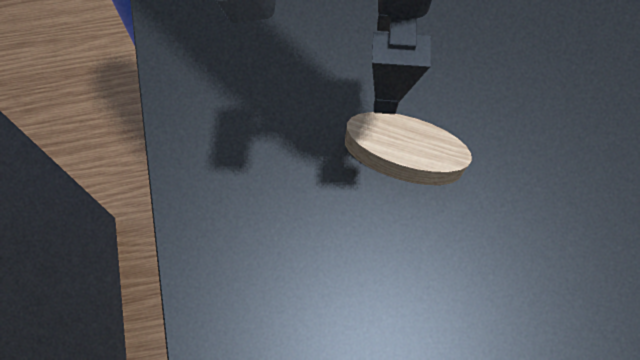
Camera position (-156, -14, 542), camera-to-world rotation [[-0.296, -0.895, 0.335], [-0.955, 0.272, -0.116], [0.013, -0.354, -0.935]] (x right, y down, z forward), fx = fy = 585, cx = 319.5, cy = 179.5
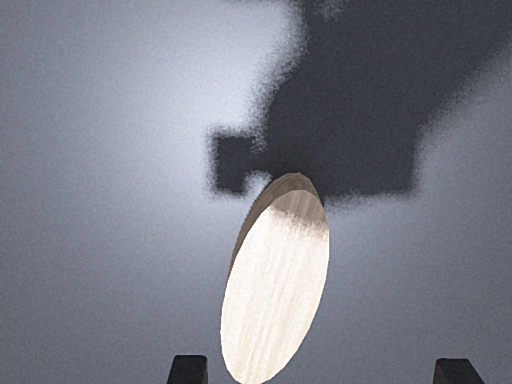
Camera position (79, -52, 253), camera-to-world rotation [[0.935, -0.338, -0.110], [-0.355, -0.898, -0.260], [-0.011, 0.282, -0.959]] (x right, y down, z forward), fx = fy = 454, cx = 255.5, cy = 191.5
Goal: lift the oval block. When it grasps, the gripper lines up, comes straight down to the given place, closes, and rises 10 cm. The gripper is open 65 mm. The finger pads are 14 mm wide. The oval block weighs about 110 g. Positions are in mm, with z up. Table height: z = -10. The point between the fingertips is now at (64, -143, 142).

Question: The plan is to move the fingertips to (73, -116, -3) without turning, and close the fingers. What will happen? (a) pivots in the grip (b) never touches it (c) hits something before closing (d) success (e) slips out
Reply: e
